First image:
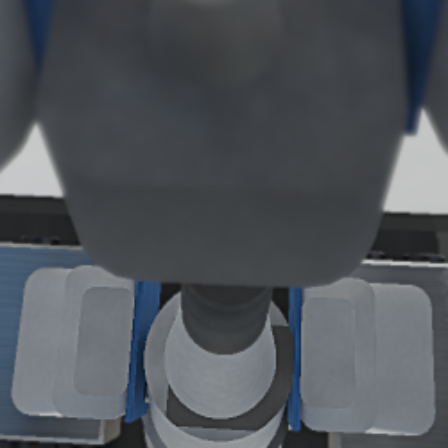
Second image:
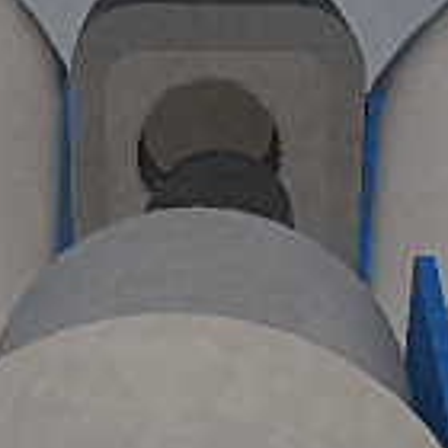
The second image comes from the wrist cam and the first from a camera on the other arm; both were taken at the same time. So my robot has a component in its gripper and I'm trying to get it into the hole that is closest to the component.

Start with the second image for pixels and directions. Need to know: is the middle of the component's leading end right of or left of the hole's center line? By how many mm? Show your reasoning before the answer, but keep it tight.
Tip at [219, 222], hole at [209, 155]
Gap along the axis ≈ 17.1 mm
Pushed straight in, it lands at [214, 153]
Its miss has a component of 5.1 px right
Scale that way ≈ 16.67 px/mm
Offset = 5.1 / 16.67 = 0.3 mm
=> right, 0.3 mm

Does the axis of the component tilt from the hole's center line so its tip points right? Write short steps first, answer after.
Tip at [219, 222]
30 mm back along its center line: [197, 426]
If it were straight, that would be at [233, 426]
The difference has a component of 36.4 px left
At about 28.08 px/mm, that's 36.4 / 28.08 = 1.3 mm
Its tail end leans asin(1.3 / 30) = 2° that way, so its tip points right
=> yes
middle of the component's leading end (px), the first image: [229, 257]
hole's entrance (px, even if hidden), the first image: [221, 161]
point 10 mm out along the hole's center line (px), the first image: [223, 220]
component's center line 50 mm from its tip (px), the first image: [216, 403]
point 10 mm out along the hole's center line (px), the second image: [211, 193]
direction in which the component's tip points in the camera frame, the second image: [0.04, -0.42, 0.90]
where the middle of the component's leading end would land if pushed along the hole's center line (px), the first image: [225, 163]
